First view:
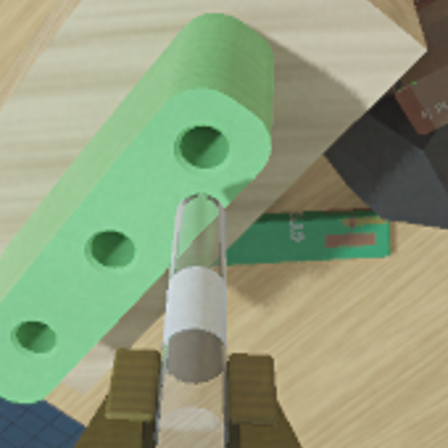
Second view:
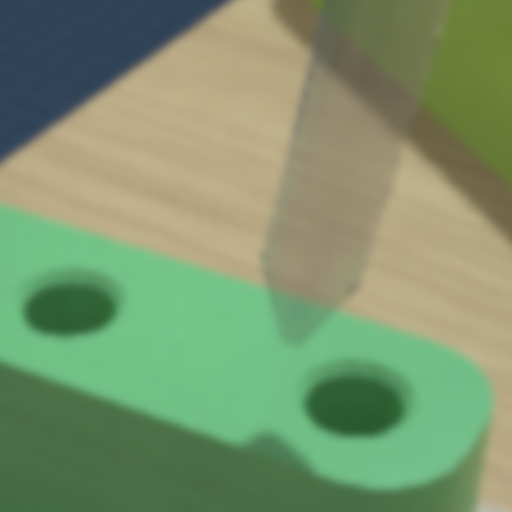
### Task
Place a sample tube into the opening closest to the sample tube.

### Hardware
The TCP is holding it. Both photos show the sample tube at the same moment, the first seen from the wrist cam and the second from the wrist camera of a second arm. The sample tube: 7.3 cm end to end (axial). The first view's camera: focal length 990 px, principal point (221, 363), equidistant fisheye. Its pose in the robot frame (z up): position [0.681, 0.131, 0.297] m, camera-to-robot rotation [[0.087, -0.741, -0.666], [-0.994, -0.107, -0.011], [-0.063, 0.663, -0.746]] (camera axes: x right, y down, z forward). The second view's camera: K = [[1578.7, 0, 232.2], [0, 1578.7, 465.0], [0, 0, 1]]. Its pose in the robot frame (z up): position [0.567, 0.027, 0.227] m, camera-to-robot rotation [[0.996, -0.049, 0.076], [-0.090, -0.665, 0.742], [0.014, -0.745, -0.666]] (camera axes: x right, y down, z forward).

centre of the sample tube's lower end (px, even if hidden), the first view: (201, 199)
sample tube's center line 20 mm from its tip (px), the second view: (347, 142)
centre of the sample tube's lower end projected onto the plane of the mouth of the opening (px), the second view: (288, 404)

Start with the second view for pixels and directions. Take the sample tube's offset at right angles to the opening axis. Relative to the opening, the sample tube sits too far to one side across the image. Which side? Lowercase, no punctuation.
left

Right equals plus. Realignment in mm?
5.9 mm
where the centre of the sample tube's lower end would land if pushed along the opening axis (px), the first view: (204, 178)
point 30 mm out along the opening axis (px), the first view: (189, 241)
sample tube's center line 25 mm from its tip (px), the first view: (198, 259)
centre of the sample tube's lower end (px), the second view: (291, 338)
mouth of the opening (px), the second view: (354, 397)
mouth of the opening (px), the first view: (203, 150)

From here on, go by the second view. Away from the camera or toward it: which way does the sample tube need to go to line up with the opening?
away
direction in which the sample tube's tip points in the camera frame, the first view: [0.00, -0.53, 0.85]

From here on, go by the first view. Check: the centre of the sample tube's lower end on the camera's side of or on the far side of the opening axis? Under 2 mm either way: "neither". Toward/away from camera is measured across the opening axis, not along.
far side

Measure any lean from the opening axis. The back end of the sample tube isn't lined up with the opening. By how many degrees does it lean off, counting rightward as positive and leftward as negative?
+2°

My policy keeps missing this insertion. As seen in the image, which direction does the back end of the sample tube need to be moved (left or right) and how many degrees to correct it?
Left, 2 degrees
